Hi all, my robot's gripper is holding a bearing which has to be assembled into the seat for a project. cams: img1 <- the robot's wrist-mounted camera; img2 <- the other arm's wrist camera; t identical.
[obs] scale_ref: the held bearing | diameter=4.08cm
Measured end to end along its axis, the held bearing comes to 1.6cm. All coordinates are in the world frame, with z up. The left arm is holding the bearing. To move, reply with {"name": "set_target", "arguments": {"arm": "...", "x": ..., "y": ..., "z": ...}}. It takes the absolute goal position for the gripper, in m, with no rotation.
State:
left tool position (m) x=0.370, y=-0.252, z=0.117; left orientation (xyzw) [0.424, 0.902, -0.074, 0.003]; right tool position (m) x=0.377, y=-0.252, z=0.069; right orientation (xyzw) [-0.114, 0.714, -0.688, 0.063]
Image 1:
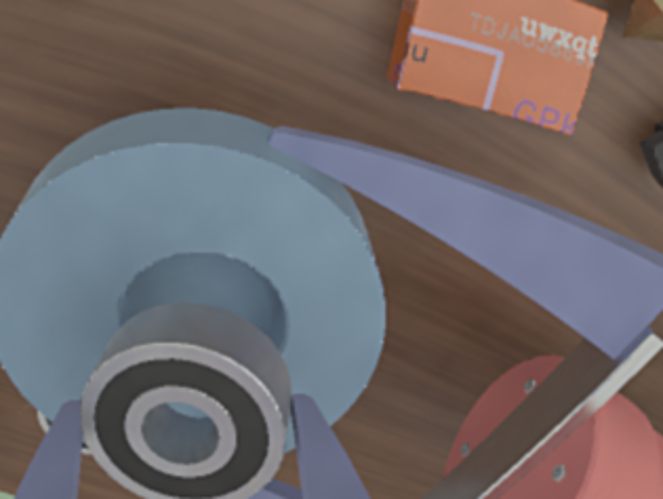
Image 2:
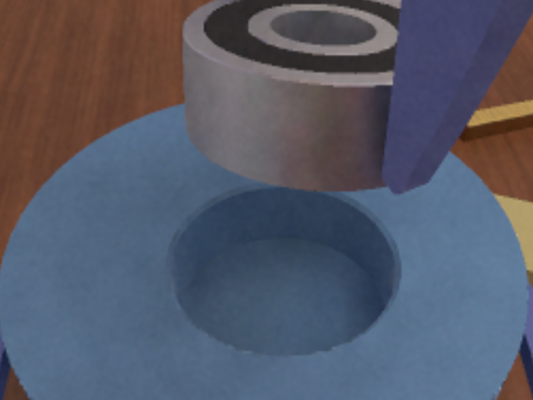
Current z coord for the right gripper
0.069
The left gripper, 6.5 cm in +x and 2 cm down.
{"name": "set_target", "arguments": {"arm": "left", "x": 0.435, "y": -0.252, "z": 0.097}}
